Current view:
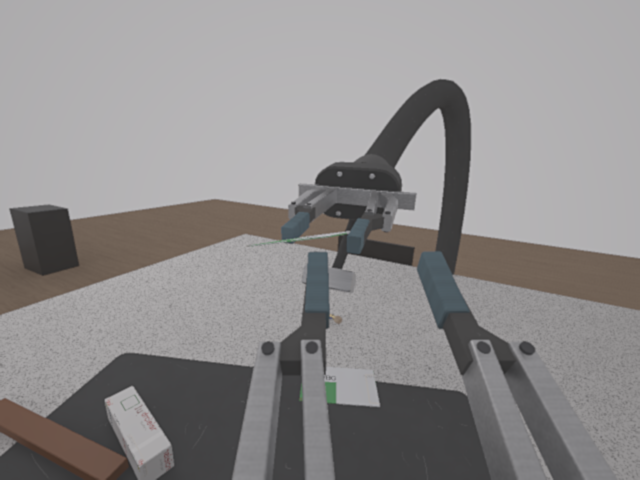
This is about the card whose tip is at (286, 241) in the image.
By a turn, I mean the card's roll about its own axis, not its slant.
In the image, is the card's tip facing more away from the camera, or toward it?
Toward
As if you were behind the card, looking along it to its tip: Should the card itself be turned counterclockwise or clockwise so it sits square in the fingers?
Counterclockwise
